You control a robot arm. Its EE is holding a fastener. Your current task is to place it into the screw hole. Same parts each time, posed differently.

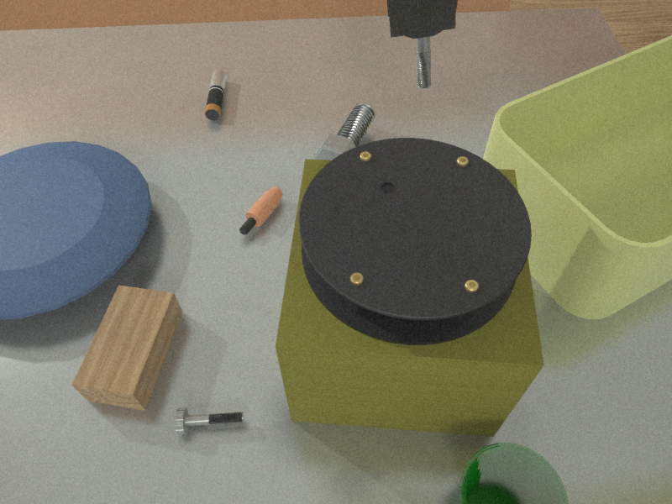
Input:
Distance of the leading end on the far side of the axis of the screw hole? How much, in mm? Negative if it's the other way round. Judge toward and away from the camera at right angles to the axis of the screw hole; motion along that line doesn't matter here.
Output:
26.2
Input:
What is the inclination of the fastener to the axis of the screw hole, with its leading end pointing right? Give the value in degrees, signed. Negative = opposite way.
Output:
8
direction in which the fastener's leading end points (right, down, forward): [0.15, 0.58, 0.80]

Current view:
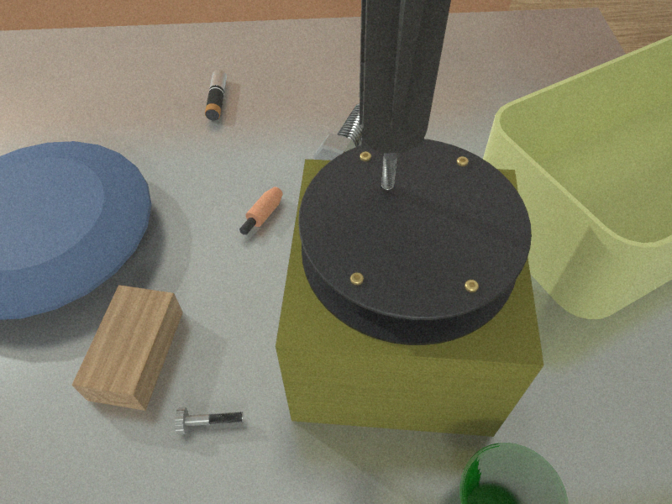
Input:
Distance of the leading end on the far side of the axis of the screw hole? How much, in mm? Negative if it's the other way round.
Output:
-0.2
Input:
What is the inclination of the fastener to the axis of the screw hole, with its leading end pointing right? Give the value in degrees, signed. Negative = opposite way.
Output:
0
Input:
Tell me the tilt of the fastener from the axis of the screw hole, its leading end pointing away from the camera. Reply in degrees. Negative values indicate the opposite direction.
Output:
0
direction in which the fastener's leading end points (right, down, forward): [0.01, 0.58, 0.81]

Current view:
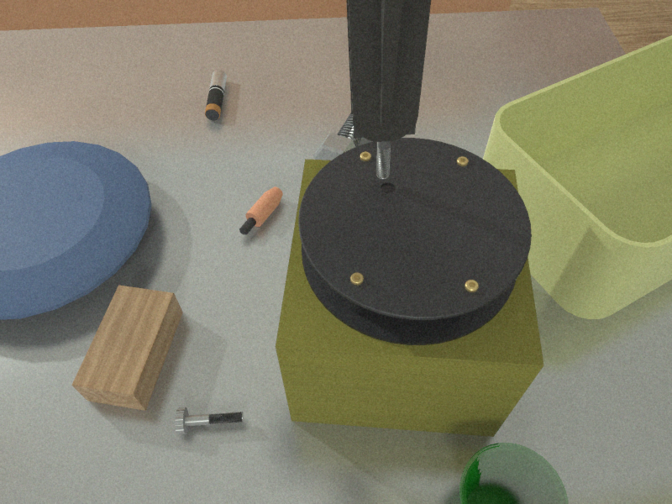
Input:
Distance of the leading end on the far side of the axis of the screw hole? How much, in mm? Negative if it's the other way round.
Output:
2.5
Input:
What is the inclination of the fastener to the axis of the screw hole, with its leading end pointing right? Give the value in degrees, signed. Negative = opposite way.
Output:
2
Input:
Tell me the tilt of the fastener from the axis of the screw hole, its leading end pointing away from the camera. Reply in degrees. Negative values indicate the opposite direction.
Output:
1
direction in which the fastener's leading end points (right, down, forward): [0.05, 0.58, 0.82]

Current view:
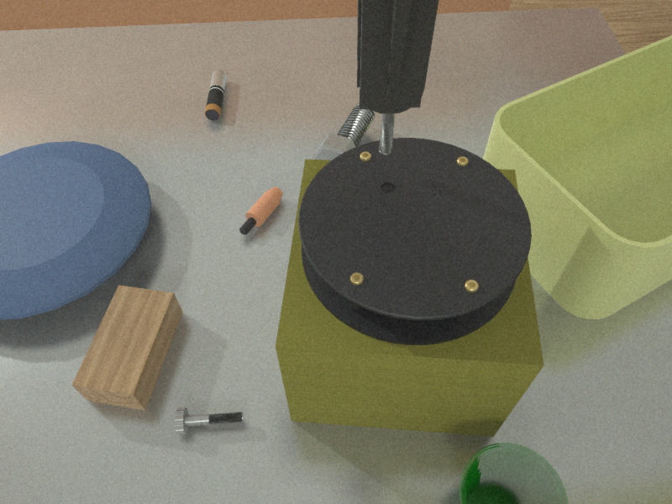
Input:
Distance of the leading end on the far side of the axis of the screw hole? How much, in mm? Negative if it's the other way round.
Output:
11.5
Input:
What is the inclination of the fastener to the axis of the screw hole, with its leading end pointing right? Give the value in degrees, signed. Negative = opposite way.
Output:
0
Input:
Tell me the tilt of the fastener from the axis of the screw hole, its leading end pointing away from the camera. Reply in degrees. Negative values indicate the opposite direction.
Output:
0
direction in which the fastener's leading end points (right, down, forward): [0.01, 0.58, 0.81]

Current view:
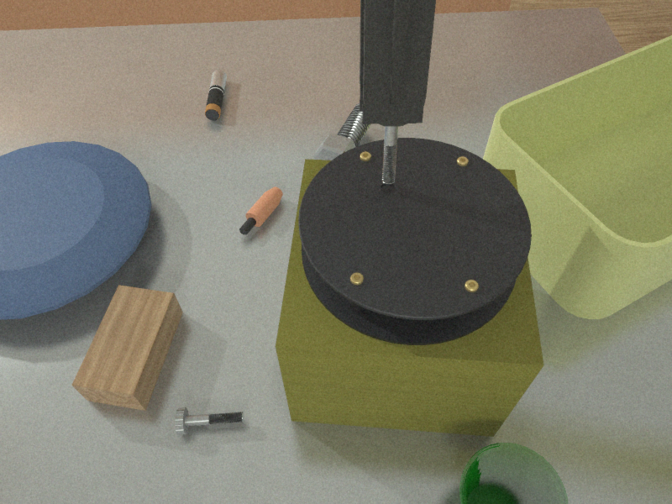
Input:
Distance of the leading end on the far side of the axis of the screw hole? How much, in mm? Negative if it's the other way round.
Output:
0.3
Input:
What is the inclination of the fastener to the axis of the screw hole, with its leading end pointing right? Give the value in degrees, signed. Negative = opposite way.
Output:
2
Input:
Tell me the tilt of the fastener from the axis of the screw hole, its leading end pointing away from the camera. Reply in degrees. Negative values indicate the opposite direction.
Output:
-20
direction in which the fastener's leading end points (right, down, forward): [0.00, 0.82, 0.57]

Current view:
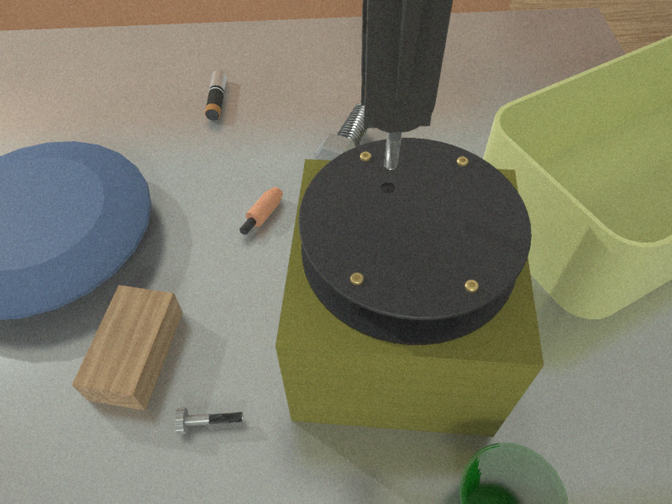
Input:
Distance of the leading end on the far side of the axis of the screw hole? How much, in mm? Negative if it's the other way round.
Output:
-2.6
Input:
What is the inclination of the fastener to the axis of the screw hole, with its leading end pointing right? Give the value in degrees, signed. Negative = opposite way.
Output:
-1
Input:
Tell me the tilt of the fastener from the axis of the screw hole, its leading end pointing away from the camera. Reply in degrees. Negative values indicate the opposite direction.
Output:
6
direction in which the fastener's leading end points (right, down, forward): [0.01, 0.49, 0.87]

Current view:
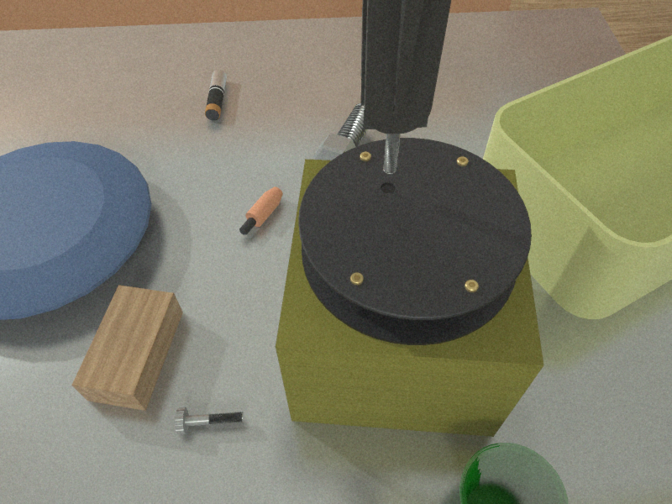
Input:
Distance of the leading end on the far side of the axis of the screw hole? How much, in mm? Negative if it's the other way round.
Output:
0.0
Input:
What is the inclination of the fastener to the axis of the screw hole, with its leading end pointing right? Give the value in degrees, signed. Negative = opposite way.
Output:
0
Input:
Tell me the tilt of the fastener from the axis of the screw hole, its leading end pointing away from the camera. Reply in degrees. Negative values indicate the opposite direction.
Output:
0
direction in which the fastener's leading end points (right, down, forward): [0.01, 0.58, 0.81]

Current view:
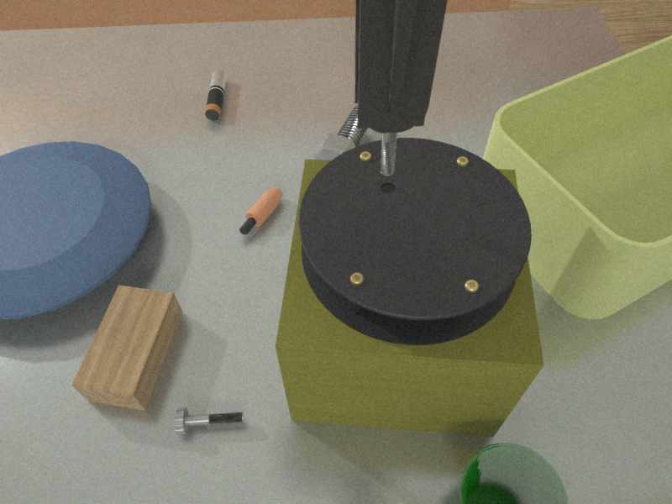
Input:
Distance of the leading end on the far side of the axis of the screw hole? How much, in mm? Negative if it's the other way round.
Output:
-6.7
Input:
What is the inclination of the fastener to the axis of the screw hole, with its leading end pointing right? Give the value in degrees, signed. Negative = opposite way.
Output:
1
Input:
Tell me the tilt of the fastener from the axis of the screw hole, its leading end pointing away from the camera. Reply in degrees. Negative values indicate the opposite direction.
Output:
-1
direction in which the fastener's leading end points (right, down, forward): [0.03, 0.60, 0.80]
